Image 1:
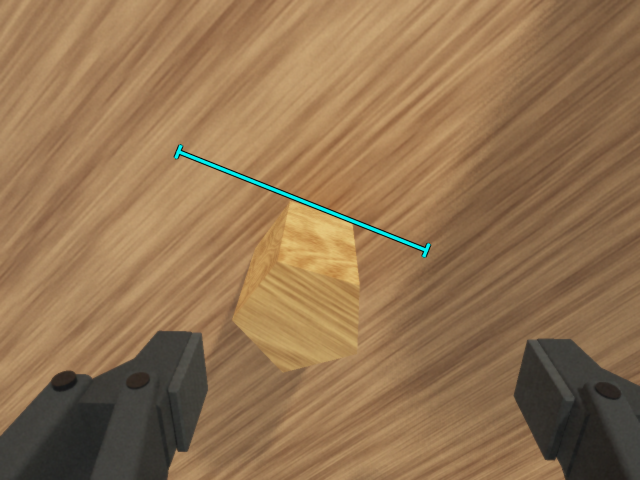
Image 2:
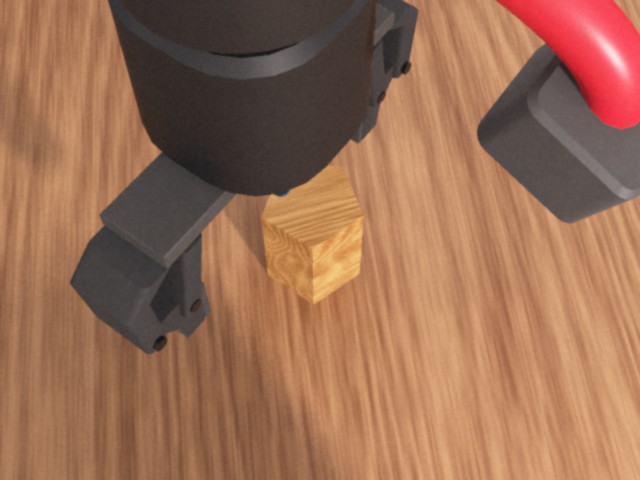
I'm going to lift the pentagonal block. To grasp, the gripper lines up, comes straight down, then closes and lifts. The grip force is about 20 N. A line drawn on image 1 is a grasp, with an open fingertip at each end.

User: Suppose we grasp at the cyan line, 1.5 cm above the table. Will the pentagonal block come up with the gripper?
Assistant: No
